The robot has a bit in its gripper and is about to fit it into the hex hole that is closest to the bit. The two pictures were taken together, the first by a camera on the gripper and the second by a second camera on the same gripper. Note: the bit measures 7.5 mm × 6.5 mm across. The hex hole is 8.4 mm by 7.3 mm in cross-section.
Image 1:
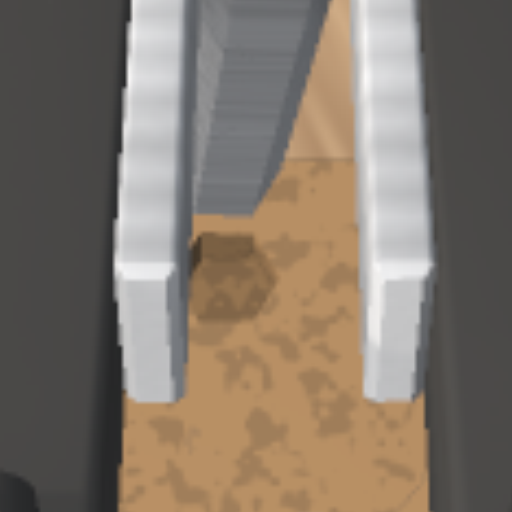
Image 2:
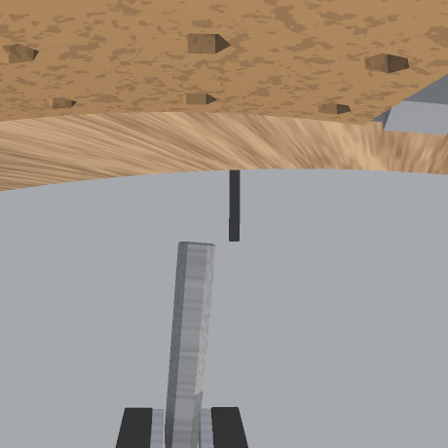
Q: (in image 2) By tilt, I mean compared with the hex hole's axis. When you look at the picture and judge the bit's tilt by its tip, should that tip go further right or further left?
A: The tip should go further left.
